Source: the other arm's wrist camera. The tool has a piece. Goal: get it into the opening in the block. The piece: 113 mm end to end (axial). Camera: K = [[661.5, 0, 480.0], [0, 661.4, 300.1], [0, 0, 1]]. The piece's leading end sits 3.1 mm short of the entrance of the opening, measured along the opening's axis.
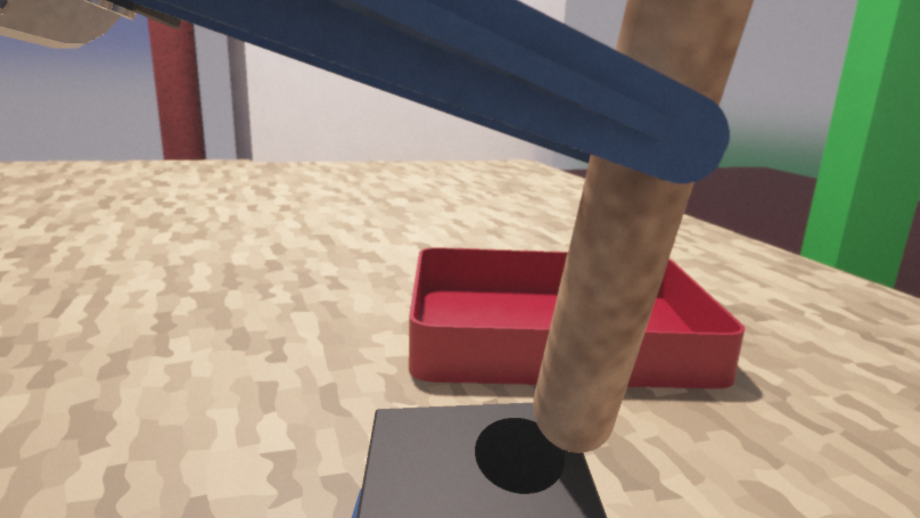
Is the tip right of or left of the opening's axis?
Right

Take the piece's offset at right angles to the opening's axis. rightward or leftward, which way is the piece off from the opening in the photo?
rightward

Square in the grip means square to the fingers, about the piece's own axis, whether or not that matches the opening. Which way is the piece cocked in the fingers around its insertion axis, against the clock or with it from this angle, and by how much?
With the clock, 8.7°

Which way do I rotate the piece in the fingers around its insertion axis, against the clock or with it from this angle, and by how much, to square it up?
Against the clock, 8.7°

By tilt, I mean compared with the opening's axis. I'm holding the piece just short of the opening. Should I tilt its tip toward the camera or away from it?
Toward the camera.

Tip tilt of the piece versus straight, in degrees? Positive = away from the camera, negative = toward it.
+10.8°

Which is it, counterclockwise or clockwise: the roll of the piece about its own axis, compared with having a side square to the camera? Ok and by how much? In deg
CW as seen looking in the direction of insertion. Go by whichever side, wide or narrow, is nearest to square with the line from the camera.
Counterclockwise, 6.8°

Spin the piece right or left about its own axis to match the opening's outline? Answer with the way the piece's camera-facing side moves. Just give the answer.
Right

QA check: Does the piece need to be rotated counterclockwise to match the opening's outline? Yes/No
Yes

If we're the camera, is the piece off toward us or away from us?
away from us

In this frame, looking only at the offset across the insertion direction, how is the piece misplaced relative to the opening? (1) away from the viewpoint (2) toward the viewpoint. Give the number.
1

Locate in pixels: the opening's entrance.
[519, 452]

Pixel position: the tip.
[572, 412]

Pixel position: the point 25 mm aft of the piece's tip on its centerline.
[603, 302]

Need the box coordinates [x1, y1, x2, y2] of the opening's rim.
[474, 417, 564, 493]

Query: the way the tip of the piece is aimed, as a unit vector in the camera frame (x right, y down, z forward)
[-0.14, 0.84, 0.53]

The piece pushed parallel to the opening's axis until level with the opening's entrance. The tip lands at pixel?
[572, 426]
